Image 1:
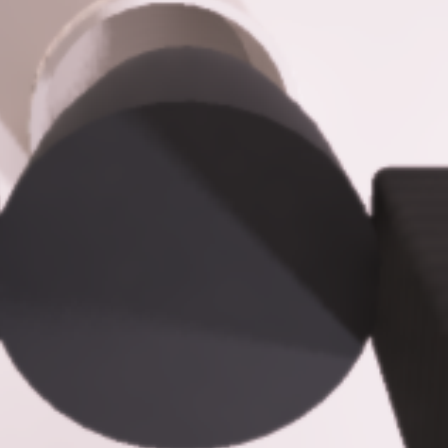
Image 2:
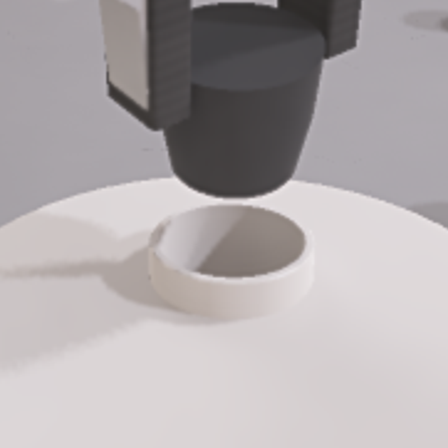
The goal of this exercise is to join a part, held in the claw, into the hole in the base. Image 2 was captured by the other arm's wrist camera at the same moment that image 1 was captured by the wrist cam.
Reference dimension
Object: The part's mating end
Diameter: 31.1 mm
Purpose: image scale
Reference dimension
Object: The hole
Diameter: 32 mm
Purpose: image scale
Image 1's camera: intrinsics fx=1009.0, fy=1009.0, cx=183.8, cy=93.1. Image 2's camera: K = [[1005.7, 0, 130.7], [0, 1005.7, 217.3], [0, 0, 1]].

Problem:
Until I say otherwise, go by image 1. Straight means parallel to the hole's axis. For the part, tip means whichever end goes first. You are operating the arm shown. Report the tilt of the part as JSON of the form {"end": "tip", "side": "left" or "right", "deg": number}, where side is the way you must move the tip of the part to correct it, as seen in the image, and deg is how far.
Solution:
{"end": "tip", "side": "left", "deg": 6.0}
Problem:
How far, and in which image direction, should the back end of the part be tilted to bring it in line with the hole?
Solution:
6.0° to the right
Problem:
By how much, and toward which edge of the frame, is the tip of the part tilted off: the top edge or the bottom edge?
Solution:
9.4° toward the top edge
